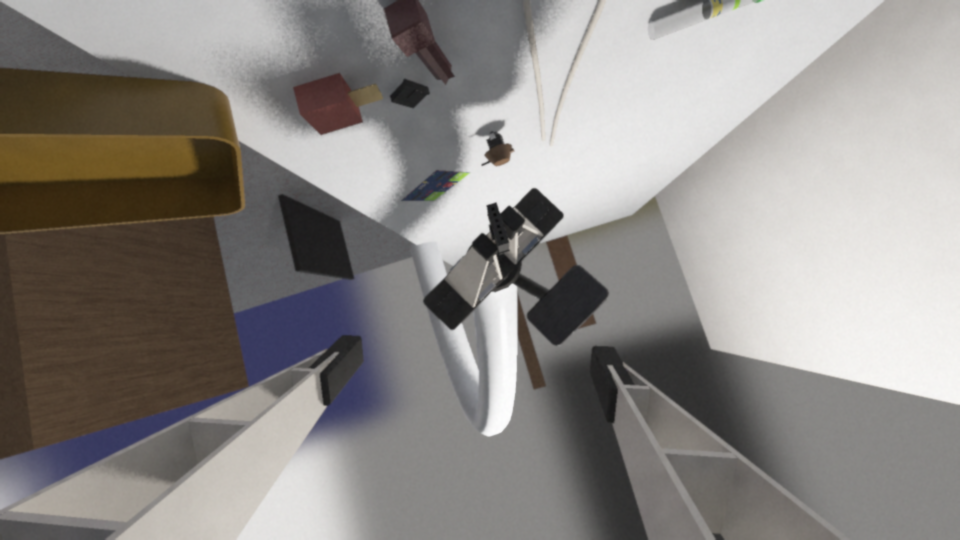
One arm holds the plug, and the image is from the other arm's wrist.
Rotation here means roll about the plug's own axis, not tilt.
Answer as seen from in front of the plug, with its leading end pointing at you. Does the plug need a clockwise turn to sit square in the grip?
no

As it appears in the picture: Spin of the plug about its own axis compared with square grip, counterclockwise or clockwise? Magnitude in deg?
clockwise, 29.3°

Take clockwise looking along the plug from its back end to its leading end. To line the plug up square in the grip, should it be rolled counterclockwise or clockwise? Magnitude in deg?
clockwise, 29.3°
